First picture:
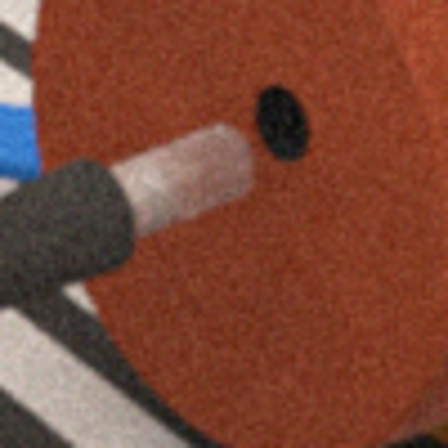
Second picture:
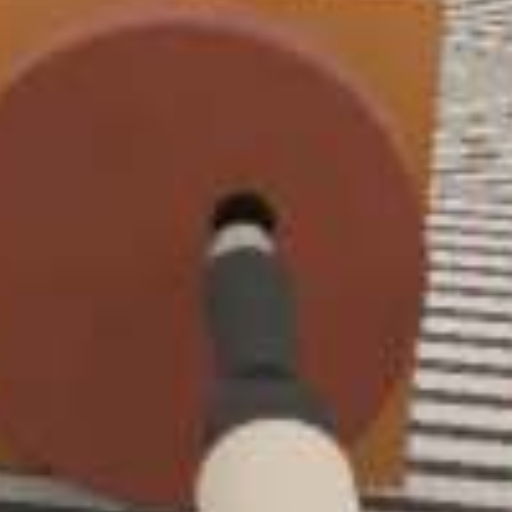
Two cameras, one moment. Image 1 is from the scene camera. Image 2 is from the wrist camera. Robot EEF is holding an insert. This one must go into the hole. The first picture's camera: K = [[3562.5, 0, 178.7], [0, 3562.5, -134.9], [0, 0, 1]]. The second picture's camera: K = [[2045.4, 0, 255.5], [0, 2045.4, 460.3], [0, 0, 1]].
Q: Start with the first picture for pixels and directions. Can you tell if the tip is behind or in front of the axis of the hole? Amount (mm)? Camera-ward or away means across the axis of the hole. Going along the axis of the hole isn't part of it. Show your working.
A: The first picture: tip at (229, 160), hole at (281, 124)
The second picture: tip at (242, 252), hole at (243, 223)
Let g be the gap along the axis, d the offset away from the first picture's camera, and s the offset downward in the first picture
s ≈ 1.5 mm
In the first picture it looks 5.4 mm out along the axis: 0.77 g + 0.64 d = 5.4
In the second picture it looks 0.0 mm across the axis (right is positive): -0.86 d + 0.51 s = 0.0
Solving: g = 6.3 mm, d = 0.9 mm
Answer: 0.9 mm behind
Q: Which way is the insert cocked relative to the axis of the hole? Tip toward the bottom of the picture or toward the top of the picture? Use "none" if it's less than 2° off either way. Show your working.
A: Tip at (229, 160)
20 mm back along its center line: (61, 229)
If it were straight, that would be at (54, 219)
The difference has a component of 11.3 px toward the bottom of the picture
At about 11.86 px/mm, that's 11.3 / 11.86 = 1.0 mm
Its rear end leans asin(1.0 / 20) = 3° that way, so its tip points toward the top of the picture
Answer: Up
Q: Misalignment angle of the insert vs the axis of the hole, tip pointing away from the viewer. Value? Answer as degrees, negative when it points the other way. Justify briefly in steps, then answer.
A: If it were straight, the insert would be seen about 51° from end-on
It's seen about 50° from end-on
Its rear end leans 51 - 50 = 1° toward the viewer, so its tip points away from the viewer
Answer: +1
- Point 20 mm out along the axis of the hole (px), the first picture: (111, 181)
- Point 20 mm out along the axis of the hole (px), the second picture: (241, 267)
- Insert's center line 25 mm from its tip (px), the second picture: (251, 318)
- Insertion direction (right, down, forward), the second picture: [0.00, -0.33, 0.94]
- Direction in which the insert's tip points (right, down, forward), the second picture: [-0.04, -0.36, 0.93]
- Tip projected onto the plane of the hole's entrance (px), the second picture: (242, 239)
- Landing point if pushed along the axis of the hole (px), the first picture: (281, 142)
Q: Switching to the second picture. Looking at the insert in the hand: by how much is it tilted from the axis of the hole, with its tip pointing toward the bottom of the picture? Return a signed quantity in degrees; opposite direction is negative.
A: -2
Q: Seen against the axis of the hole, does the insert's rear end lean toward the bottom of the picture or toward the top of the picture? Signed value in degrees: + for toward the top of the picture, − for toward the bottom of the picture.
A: -2
